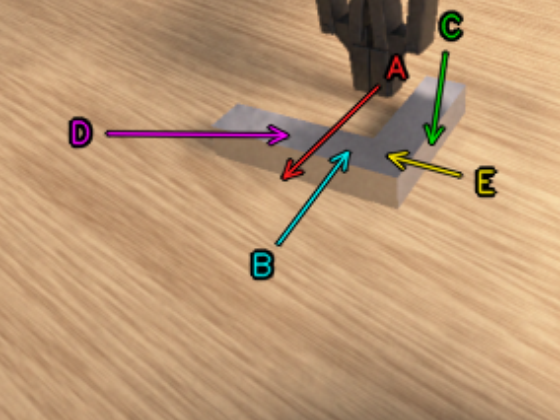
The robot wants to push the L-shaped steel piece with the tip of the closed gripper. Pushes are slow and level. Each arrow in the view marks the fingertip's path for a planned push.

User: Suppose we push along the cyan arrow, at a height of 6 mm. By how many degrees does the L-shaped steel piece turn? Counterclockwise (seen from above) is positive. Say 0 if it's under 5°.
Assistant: 0
